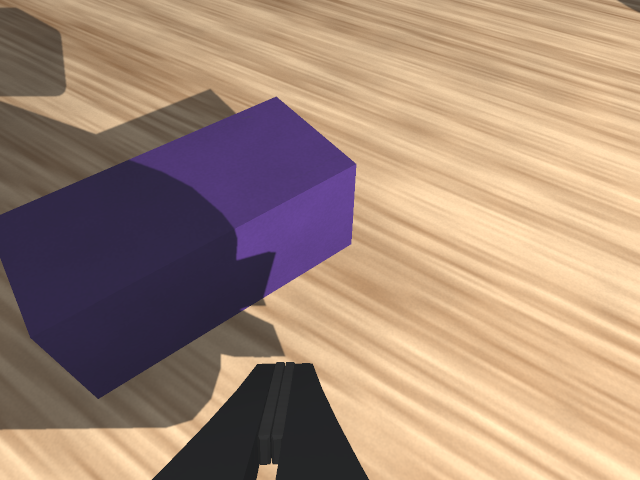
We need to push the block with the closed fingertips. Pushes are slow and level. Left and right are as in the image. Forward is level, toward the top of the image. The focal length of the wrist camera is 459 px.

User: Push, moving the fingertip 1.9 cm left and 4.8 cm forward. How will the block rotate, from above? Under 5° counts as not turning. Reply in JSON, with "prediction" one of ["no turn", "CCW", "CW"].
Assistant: {"prediction": "CCW"}

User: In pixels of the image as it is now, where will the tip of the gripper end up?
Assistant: [231, 227]

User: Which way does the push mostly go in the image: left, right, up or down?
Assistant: up

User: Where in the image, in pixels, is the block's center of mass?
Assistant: [195, 234]
